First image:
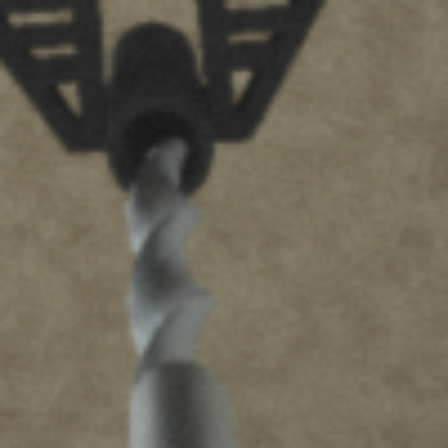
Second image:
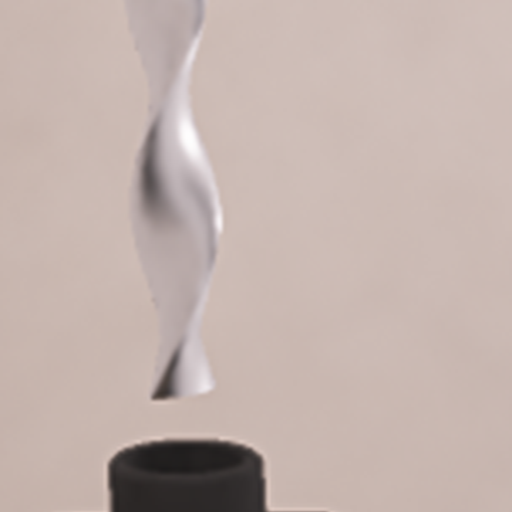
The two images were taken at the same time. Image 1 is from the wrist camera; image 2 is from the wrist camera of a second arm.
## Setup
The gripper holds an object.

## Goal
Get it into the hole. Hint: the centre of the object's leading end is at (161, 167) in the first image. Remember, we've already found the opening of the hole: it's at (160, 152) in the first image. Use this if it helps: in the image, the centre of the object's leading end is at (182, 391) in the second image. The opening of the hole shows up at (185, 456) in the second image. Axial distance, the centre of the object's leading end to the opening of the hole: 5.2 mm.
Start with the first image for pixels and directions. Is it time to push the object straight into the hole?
Yes. It's lined up and straight, so guide it straight in.
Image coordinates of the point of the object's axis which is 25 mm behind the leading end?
(168, 255)
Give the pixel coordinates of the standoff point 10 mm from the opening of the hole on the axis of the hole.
(162, 182)
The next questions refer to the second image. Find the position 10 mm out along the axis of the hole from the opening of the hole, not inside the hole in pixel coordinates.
(180, 332)
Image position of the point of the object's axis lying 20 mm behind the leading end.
(172, 154)
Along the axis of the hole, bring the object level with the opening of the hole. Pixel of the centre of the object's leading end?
(185, 456)
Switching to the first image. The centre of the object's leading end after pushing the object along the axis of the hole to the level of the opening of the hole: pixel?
(160, 152)
